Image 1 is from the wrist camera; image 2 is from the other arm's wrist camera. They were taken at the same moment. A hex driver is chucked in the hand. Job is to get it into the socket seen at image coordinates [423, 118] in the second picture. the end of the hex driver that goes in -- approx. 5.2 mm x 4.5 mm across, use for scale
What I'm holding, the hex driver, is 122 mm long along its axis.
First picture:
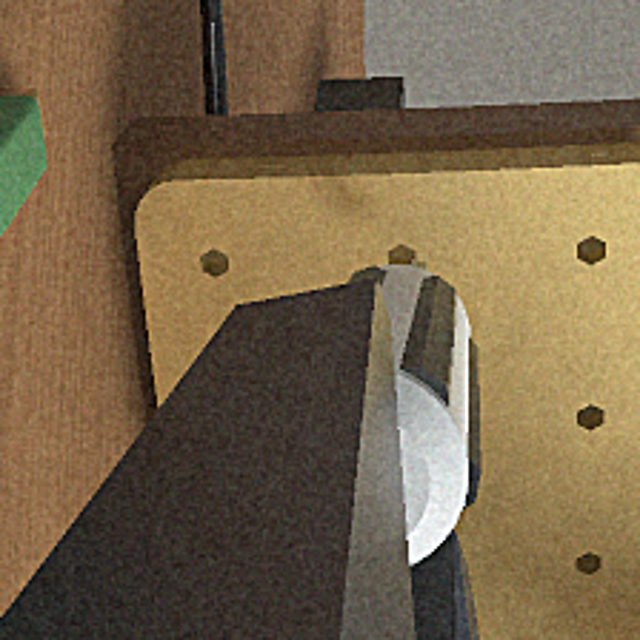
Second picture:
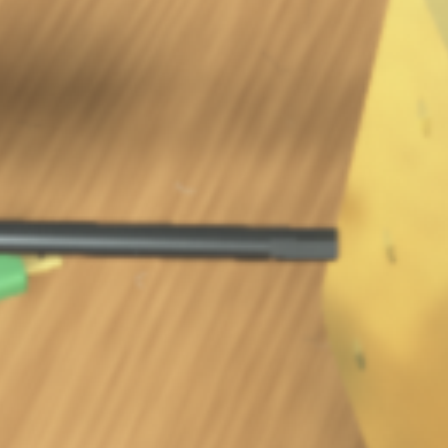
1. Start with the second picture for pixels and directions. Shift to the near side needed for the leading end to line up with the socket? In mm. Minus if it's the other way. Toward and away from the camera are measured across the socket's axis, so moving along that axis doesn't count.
27.0

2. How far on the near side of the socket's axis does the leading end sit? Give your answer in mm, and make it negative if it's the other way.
-27.0

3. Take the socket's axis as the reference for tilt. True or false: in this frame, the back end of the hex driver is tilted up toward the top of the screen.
True

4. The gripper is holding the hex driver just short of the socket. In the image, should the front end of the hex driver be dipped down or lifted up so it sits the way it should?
up

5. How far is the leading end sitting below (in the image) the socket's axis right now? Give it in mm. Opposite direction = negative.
14.7

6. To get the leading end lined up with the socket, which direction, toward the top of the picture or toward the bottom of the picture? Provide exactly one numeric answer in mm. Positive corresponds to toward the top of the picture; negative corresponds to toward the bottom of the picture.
14.7

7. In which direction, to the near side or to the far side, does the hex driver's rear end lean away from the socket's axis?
far side

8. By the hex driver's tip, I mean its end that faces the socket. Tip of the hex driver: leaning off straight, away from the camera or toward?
Toward
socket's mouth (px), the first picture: (591, 250)
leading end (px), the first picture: (415, 273)
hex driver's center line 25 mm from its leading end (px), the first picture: (408, 296)
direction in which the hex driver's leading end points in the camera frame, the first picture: [0.05, 0.07, 1.00]
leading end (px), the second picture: (338, 245)
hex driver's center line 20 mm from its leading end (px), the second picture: (199, 241)
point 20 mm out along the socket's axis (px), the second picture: (281, 147)
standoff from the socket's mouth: 8.0 mm
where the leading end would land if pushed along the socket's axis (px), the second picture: (390, 234)
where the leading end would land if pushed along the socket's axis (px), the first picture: (416, 255)
